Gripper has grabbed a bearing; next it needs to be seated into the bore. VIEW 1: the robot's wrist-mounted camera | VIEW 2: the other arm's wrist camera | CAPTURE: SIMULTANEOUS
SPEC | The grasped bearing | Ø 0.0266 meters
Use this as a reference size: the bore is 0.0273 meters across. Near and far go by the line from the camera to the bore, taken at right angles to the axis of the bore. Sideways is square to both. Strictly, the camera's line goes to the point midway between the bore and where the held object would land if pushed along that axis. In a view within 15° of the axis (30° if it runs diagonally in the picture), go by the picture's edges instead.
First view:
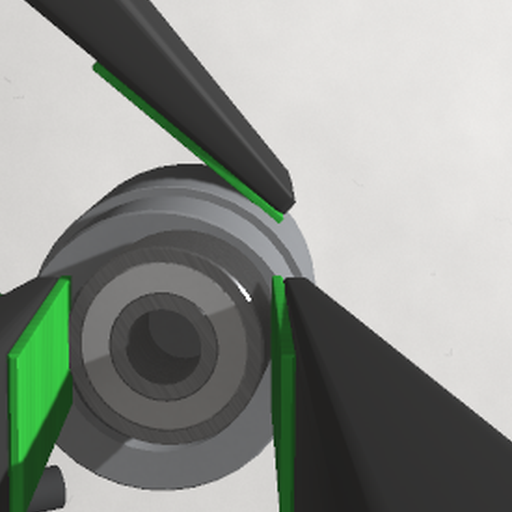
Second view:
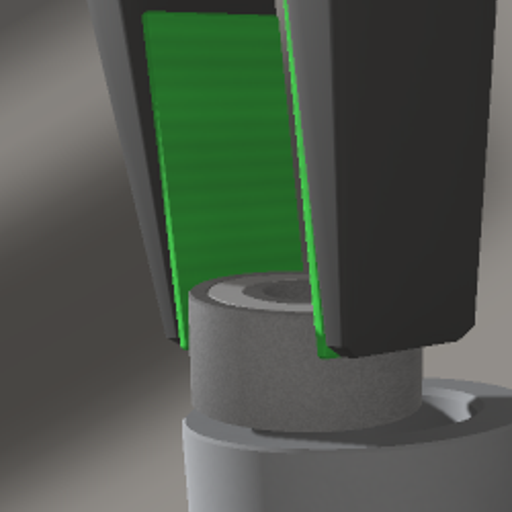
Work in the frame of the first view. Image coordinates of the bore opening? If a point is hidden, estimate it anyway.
x=158, y=352

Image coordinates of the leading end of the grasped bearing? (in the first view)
x=183, y=322

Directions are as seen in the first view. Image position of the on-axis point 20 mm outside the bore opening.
x=137, y=397

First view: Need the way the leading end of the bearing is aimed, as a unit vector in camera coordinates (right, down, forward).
[0.14, -0.11, 0.98]

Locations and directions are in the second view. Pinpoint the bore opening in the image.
x=360, y=408

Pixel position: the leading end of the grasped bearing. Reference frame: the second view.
x=307, y=398

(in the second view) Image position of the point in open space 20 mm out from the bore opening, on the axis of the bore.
x=351, y=234

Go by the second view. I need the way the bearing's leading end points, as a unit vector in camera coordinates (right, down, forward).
[-0.03, 0.95, 0.32]

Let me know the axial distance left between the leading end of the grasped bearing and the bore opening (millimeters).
1 mm

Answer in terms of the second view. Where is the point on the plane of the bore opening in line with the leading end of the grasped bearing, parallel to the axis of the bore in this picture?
x=308, y=410

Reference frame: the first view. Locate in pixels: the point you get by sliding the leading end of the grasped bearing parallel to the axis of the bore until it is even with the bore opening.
x=184, y=320

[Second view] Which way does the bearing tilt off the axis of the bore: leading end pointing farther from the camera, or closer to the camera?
farther

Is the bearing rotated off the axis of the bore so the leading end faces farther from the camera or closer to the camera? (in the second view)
farther

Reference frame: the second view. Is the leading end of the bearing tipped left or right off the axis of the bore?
left

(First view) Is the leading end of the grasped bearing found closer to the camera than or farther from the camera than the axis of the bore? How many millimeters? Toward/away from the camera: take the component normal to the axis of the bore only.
closer, 6 mm
